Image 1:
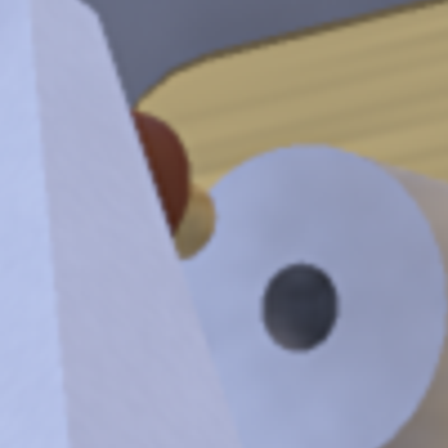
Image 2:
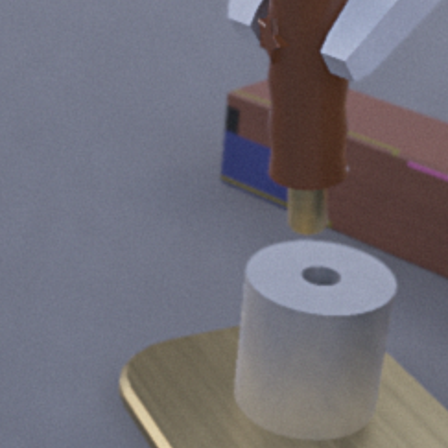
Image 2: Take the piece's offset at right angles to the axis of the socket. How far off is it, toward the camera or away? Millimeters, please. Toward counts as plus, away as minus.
+4.5 mm

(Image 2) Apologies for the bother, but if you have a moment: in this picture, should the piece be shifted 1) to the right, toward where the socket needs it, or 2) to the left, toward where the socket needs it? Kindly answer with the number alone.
1

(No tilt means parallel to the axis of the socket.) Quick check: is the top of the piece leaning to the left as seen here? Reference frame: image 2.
Yes.

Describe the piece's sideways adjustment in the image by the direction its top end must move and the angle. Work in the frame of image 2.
Right, 6°

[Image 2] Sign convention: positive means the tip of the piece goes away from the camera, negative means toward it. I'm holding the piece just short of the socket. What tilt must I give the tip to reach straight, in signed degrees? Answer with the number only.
-4
